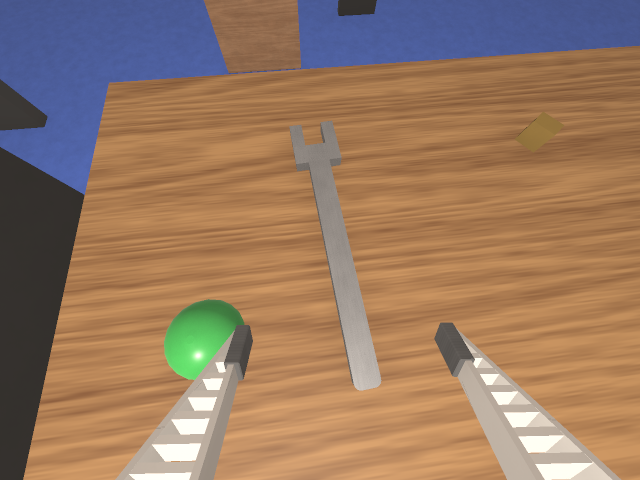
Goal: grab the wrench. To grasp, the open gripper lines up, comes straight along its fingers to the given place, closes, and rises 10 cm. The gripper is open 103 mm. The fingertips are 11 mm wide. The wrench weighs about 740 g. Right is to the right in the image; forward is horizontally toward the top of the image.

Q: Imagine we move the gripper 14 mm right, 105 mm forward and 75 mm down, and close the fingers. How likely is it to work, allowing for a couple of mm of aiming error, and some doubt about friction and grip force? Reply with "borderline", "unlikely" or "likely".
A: borderline

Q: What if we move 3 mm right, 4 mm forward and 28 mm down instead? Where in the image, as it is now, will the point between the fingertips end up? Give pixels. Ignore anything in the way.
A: (344, 324)

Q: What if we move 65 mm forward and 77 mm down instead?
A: (333, 256)

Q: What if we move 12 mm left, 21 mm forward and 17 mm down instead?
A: (321, 296)

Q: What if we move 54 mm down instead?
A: (336, 330)
